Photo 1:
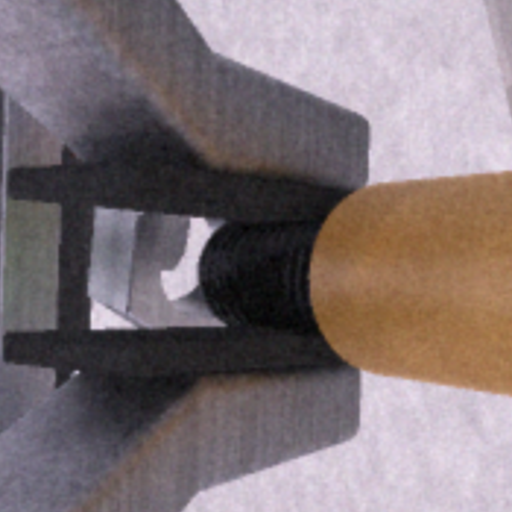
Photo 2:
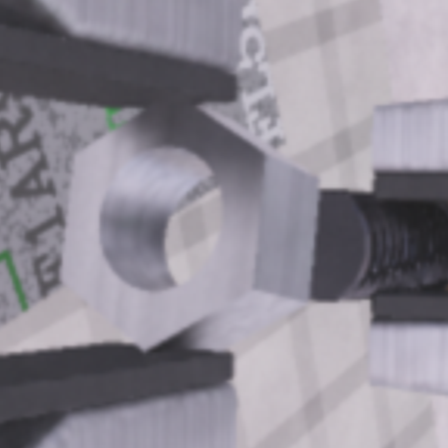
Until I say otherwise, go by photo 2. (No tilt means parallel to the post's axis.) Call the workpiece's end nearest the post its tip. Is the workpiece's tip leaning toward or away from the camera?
It's leaning away from the camera.
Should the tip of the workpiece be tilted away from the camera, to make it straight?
No
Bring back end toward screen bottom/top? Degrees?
Toward screen bottom, 9.3°
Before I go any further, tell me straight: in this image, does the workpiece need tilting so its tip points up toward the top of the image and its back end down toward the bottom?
Yes
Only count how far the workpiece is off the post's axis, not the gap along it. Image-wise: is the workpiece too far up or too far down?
Too far up
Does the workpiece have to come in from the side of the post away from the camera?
Yes
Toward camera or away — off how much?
2.2 mm away from the camera.
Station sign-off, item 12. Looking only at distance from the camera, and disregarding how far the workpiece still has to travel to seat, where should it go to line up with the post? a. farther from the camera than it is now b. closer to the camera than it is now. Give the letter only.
b
